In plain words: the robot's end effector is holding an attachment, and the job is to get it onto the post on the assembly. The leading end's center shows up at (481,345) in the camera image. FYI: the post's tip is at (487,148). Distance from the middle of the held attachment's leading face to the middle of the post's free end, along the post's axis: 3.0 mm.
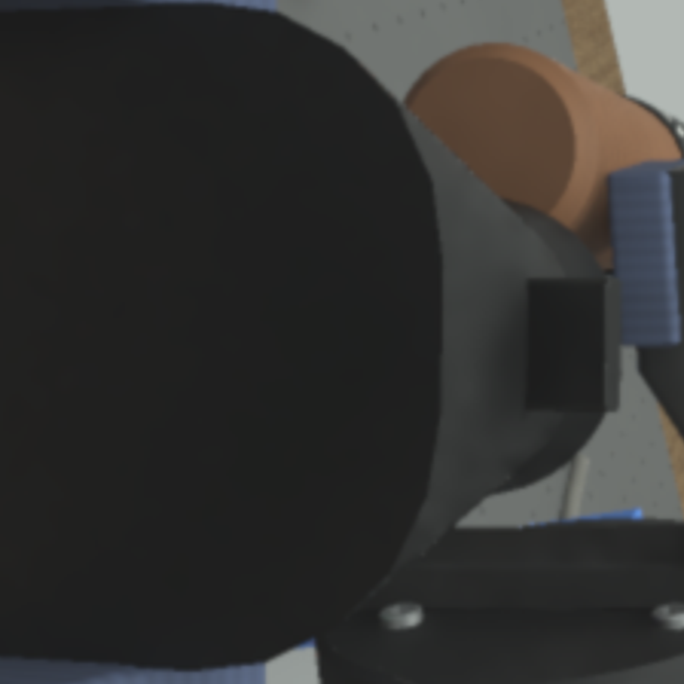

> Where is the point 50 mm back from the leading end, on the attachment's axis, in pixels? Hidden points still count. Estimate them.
(193,337)
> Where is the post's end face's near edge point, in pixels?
(575,159)
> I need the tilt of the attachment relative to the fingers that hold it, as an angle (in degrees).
2°
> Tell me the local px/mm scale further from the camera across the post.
8.6
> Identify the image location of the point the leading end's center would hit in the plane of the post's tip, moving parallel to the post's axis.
(491,345)
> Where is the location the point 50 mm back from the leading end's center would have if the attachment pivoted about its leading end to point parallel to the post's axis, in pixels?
(244,358)
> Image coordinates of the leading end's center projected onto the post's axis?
(477,145)
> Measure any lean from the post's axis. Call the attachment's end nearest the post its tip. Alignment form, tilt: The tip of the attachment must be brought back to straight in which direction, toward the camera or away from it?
The tip must be brought back 5° away from the camera.
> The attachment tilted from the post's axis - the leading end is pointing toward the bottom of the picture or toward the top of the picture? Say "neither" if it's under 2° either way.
neither
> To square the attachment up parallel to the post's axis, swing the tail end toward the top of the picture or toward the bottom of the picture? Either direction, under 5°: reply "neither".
neither
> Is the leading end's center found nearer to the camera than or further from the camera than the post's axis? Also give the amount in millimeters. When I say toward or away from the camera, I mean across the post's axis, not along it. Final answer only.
Nearer, 3.1 mm
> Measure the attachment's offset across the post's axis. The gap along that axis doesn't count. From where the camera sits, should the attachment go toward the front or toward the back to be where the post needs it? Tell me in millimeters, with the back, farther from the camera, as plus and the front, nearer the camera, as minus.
+3.1 mm
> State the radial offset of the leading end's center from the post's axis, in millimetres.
22.1 mm
